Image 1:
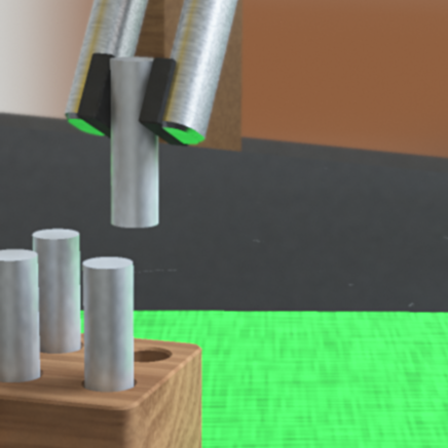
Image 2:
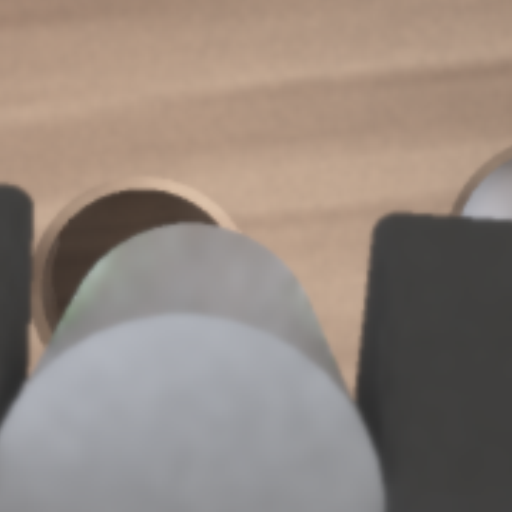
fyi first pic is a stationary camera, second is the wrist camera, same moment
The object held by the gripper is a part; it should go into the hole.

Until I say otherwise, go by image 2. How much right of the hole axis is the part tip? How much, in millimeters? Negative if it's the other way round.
+4
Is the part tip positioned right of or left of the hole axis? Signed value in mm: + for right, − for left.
+4
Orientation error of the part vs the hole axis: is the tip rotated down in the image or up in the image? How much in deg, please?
up, 1°
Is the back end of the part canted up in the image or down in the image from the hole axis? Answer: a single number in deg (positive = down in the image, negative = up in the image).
+1
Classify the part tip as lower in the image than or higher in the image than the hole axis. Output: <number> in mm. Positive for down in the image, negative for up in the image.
0
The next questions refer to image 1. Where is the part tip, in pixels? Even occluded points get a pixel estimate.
[134, 223]
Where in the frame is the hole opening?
[146, 354]
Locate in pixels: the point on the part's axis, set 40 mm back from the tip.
[134, 83]
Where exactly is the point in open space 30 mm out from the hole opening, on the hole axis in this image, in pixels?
[145, 253]
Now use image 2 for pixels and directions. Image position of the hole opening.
[141, 290]
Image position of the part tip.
[190, 352]
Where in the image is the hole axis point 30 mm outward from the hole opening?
[126, 330]
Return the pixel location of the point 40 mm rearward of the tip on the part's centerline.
[184, 481]
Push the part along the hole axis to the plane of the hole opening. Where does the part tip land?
[195, 294]
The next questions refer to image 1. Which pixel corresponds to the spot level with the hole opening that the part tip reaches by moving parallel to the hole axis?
[135, 352]
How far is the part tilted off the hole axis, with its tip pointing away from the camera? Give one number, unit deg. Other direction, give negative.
-1
